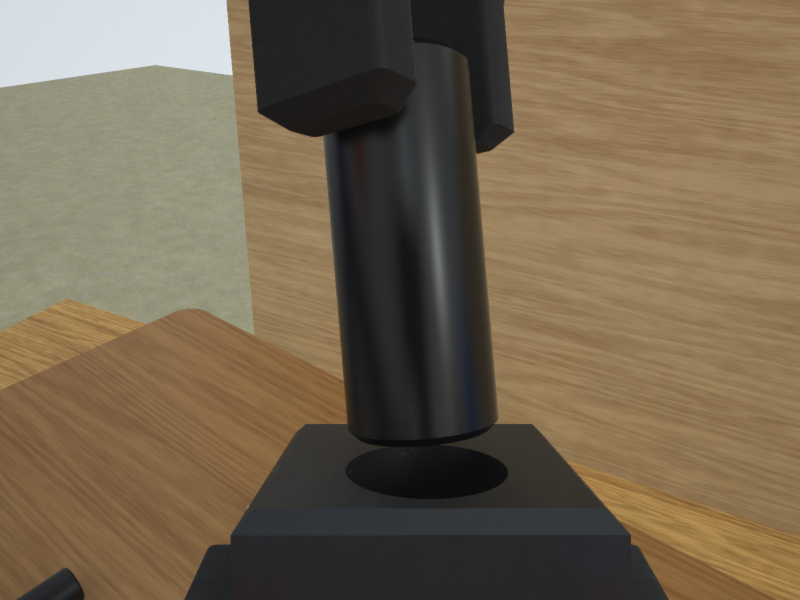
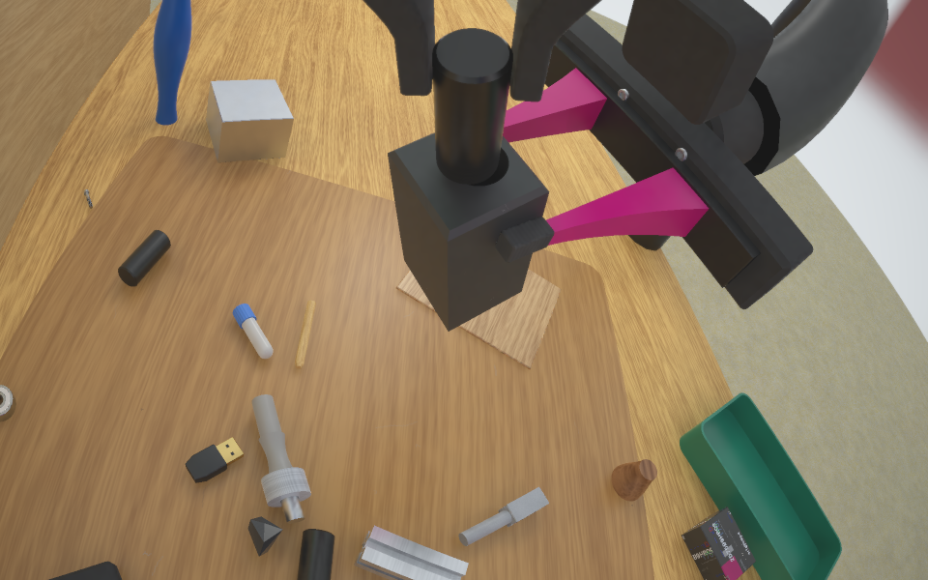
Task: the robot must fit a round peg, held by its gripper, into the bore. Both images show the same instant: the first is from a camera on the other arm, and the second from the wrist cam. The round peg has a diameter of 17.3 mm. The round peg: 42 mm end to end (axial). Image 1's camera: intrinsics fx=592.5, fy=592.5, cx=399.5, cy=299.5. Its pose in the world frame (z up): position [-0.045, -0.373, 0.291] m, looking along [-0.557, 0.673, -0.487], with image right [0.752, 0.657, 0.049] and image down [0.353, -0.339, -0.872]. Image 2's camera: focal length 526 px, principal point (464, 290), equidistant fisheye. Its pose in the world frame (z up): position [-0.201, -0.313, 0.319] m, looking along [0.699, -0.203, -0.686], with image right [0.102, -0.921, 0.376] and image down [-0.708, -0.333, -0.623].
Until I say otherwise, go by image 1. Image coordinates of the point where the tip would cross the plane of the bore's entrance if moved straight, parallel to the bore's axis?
(423, 457)
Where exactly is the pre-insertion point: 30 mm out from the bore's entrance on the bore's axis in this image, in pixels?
(426, 191)
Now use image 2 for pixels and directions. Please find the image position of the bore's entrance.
(478, 161)
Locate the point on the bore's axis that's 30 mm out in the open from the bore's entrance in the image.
(483, 83)
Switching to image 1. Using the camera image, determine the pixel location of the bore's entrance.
(426, 468)
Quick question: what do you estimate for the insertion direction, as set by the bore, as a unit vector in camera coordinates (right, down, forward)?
[0.00, 1.00, 0.05]
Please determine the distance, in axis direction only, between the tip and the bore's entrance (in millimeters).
3.2 mm
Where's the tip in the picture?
(423, 429)
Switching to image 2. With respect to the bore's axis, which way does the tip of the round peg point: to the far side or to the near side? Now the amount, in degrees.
Far side, 6 degrees
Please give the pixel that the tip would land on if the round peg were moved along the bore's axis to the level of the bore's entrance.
(467, 167)
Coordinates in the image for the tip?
(467, 159)
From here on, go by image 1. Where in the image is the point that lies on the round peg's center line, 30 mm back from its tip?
(401, 170)
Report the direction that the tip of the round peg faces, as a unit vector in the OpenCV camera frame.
[0.08, 1.00, 0.00]
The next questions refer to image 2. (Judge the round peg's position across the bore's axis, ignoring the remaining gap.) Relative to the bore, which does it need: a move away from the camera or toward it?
away
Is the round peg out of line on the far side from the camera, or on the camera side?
On the camera side, 2.2 mm.
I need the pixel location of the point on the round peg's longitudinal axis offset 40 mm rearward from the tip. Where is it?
(472, 57)
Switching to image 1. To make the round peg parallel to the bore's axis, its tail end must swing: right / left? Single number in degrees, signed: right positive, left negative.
+5
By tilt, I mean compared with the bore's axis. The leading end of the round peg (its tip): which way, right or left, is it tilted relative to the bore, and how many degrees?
Right, 5°
